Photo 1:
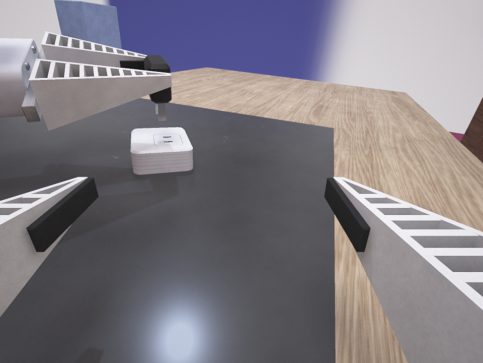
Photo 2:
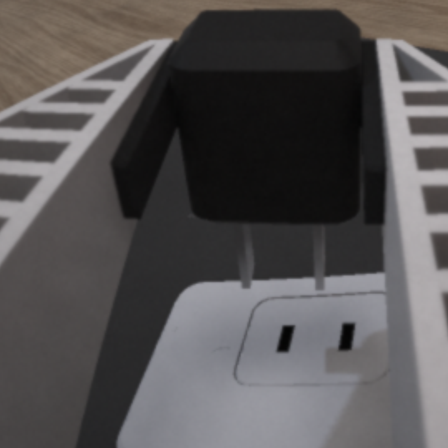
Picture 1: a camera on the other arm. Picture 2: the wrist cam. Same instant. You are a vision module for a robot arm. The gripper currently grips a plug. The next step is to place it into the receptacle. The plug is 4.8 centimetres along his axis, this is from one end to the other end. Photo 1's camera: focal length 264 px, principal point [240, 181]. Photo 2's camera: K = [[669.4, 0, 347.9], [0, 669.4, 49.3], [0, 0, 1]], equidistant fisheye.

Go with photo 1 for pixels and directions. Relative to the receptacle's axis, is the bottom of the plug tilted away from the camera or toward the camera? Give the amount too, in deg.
away, 12°

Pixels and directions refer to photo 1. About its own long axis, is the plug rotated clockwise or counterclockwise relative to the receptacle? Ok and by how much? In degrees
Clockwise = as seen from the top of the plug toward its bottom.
counterclockwise, 6°

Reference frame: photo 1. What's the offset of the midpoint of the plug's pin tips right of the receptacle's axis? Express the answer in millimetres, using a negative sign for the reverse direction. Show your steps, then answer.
Bottom at [161, 116], receptacle at [167, 139]
Gap along the axis ≈ 21.3 mm
Pushed straight in, it lands at [162, 139]
Its miss has a component of 5.1 px left
Scale that way ≈ 1.11 px/mm
Offset = 5.1 / 1.11 = 4.6 mm
So: -4.6
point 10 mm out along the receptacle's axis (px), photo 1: [167, 128]
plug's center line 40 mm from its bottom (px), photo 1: [157, 70]
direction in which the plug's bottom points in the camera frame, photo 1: [-0.12, 0.76, 0.64]
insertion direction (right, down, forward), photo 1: [-0.07, 0.87, 0.48]
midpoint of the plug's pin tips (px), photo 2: [284, 278]
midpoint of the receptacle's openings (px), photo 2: [315, 337]
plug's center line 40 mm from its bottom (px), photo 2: [269, 78]
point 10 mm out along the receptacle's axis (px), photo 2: [303, 303]
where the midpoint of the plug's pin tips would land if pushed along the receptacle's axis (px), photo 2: [312, 354]

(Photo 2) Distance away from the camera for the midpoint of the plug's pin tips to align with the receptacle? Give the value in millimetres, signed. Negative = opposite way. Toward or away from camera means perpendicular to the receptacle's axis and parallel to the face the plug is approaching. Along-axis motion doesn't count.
+4.2

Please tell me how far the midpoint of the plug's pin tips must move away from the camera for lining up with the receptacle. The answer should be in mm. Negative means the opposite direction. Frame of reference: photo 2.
+4.2

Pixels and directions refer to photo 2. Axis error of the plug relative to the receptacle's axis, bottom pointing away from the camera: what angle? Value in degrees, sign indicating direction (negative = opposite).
+6

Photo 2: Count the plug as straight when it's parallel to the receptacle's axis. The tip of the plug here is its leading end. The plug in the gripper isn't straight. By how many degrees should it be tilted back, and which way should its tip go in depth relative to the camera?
6°, tip toward the camera
